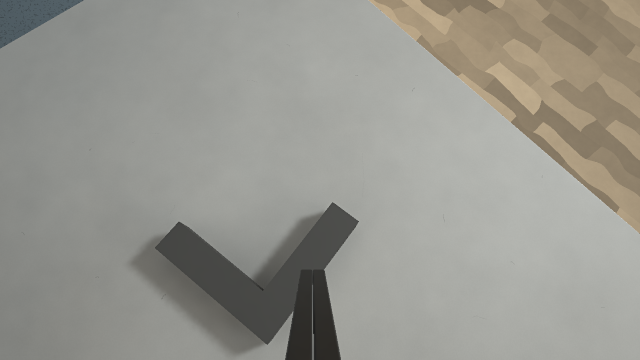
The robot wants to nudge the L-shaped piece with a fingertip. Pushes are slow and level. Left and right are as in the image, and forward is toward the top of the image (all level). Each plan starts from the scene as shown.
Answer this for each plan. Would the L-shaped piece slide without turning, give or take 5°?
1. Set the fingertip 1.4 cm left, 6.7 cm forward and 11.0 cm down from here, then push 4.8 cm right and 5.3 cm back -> No.
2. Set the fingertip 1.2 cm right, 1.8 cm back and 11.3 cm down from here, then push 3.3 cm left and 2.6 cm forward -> Yes.
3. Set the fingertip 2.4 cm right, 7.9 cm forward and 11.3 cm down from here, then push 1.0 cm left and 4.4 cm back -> No.
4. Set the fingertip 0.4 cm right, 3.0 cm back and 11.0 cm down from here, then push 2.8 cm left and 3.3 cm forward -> Yes.
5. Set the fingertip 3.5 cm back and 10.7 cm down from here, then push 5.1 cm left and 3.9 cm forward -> No.
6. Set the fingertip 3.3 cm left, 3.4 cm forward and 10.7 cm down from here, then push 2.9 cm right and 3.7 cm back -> No.
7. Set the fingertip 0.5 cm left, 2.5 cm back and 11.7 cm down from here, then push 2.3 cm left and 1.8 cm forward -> No.
